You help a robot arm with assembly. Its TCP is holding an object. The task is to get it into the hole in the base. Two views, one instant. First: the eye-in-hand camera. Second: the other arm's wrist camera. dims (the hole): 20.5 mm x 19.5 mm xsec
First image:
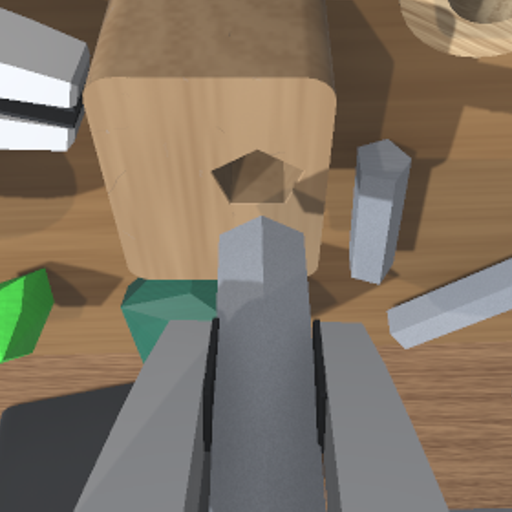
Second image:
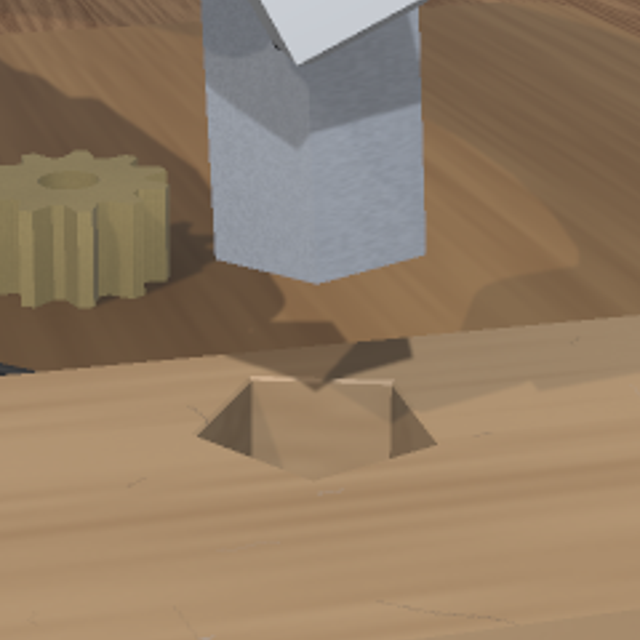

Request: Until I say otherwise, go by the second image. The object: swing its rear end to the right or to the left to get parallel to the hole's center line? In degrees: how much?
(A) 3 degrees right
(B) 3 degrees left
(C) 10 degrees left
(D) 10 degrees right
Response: A
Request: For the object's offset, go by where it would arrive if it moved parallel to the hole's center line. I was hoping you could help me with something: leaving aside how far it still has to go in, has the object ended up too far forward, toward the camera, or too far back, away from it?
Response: back
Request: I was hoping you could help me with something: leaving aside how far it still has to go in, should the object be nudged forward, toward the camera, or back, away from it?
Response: forward
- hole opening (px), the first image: [257, 181]
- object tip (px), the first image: [261, 242]
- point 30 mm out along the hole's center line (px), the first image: [256, 306]
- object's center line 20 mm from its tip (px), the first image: [263, 333]
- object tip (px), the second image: [321, 245]
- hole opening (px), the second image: [318, 421]
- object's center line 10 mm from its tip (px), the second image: [316, 131]
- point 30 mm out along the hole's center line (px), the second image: [322, 84]
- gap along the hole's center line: 0.0156 m
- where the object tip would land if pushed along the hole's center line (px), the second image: [319, 416]
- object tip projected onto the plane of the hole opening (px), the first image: [261, 182]
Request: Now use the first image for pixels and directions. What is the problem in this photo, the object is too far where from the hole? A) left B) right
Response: B
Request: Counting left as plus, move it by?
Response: 0.9 mm
